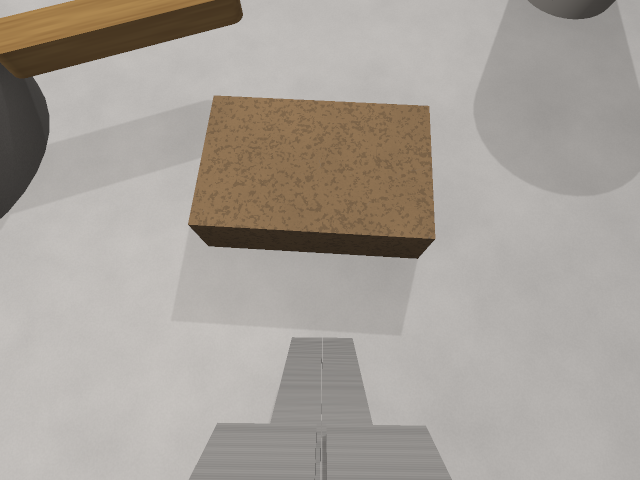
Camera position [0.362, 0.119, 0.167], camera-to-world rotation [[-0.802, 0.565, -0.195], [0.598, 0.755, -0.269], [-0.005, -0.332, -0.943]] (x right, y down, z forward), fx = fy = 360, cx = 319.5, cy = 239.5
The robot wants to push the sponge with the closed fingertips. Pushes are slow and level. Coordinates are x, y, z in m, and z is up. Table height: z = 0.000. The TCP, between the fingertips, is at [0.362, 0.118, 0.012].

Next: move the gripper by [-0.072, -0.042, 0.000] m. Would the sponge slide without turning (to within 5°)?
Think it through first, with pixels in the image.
The push goes from [321, 363] to [390, 194].
In the image, it goes mostly up.
The center of mass is at [316, 177].
The push's line passes right of the center of mass.
Pushing up, right of the center of mass, turns it counterclockwise.
Answer: No

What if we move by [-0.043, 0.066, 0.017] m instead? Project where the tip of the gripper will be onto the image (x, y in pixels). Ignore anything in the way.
[539, 448]
